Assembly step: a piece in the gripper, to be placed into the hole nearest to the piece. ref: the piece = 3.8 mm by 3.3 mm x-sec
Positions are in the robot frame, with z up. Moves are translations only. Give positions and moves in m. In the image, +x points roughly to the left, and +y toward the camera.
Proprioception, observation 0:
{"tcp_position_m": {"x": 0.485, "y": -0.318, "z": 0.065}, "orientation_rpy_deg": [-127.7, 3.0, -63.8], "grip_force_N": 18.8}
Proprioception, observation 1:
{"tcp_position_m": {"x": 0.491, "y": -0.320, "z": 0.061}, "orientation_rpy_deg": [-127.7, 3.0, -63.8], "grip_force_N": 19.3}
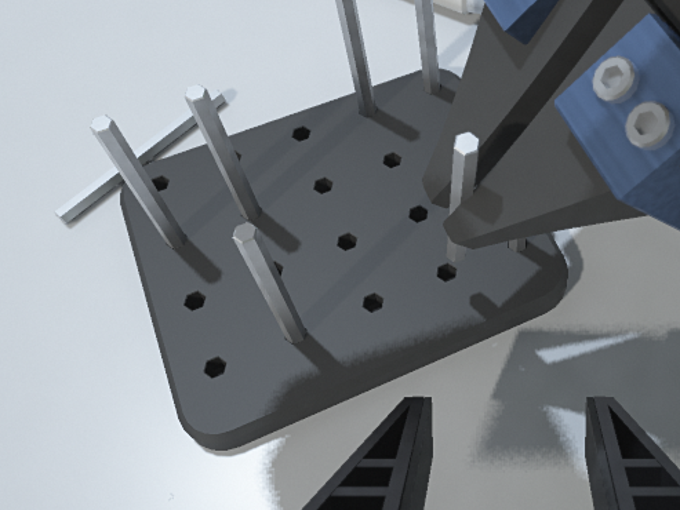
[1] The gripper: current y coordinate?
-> -0.320
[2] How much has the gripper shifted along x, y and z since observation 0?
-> {"x": 0.006, "y": -0.002, "z": -0.004}
